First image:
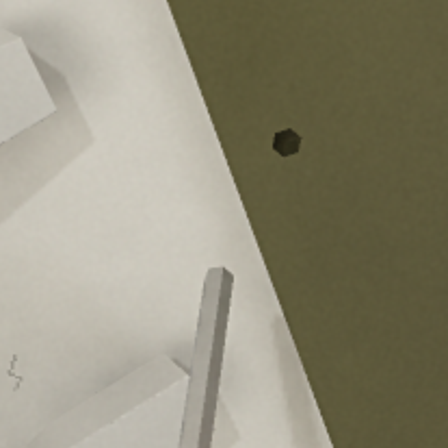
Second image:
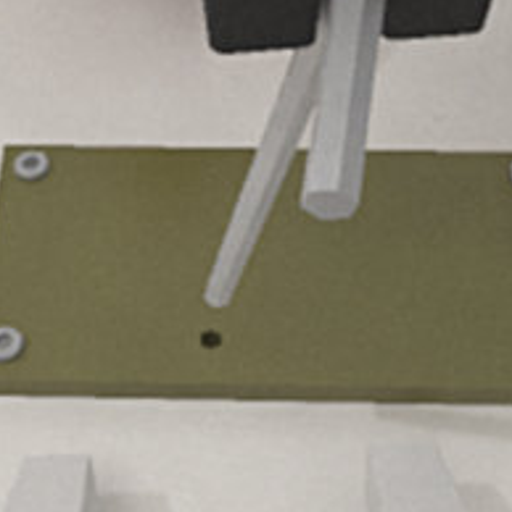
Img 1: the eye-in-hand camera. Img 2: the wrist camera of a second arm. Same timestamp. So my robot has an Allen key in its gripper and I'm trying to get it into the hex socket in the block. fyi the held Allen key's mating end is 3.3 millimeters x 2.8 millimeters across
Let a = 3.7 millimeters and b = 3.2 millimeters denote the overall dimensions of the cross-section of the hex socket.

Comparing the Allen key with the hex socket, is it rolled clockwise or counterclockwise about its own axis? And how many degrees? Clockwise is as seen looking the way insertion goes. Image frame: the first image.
Clockwise, 7°
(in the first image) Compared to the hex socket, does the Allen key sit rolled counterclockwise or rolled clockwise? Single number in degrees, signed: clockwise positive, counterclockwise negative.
7
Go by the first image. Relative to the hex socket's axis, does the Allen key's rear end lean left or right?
Left
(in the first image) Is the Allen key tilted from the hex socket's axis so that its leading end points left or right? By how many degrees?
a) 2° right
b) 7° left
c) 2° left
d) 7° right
d
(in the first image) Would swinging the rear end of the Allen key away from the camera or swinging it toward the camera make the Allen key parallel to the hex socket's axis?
Toward
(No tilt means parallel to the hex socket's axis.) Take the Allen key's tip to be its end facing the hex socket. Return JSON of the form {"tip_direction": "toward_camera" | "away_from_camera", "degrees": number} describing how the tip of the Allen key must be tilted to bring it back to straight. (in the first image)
{"tip_direction": "away_from_camera", "degrees": 13}
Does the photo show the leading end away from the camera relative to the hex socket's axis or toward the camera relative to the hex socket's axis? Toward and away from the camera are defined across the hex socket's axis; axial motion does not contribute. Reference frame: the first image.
Away
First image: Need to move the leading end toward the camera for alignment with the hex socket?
Yes
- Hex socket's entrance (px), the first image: (286, 142)
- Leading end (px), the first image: (219, 276)
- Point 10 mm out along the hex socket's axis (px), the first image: (290, 178)
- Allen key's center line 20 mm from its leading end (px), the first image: (199, 411)
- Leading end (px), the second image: (216, 296)
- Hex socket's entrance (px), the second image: (210, 339)
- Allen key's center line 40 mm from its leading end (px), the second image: (298, 94)
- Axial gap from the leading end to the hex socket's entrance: 24.9 mm
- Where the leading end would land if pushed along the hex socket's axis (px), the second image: (218, 393)
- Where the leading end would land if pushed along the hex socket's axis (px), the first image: (218, 178)
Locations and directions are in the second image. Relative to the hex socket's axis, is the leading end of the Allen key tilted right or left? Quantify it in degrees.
Left, 10°
